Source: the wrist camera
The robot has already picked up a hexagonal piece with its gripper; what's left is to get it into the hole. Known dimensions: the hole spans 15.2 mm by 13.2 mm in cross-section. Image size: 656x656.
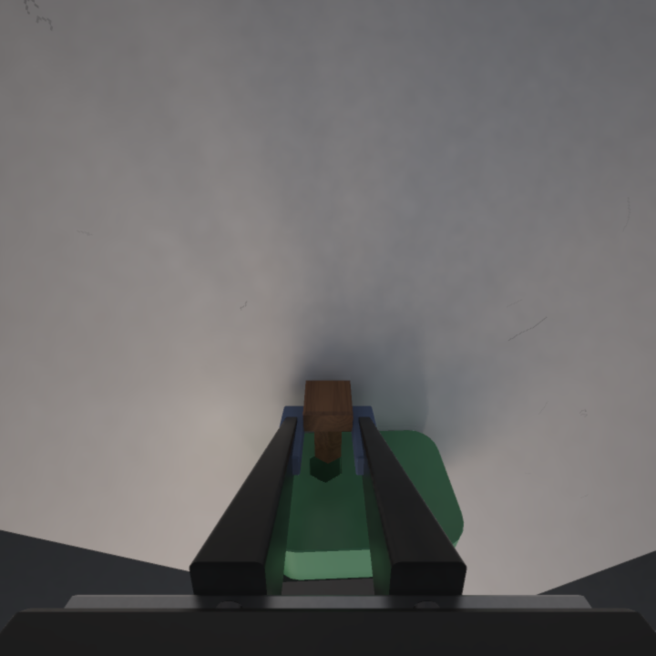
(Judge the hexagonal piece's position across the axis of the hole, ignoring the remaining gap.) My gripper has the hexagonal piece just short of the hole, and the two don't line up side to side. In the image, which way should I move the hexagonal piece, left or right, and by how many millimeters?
Left, 1.2 mm
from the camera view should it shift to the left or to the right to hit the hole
to the left
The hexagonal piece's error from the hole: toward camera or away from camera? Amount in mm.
Away from camera, 7.3 mm.
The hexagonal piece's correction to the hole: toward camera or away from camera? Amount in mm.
Toward camera, 7.3 mm.
